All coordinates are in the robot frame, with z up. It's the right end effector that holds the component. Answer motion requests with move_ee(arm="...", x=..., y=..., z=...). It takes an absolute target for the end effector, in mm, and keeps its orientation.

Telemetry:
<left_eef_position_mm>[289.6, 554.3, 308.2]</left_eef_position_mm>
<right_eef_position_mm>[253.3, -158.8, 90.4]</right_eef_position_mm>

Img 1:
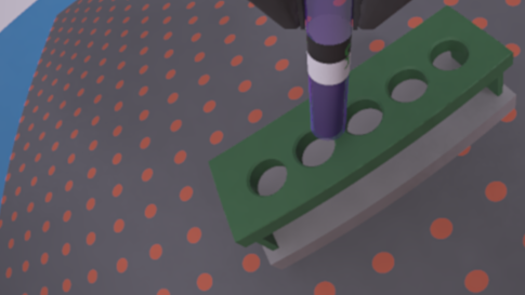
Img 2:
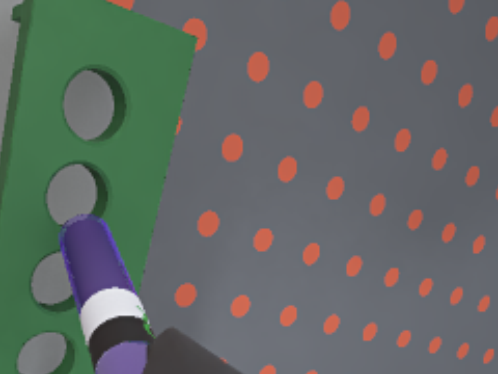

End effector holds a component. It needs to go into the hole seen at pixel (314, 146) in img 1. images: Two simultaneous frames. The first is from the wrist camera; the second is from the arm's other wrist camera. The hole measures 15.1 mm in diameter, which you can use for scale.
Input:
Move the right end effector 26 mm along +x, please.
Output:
move_ee(arm="right", x=279.3, y=-158.8, z=90.4)
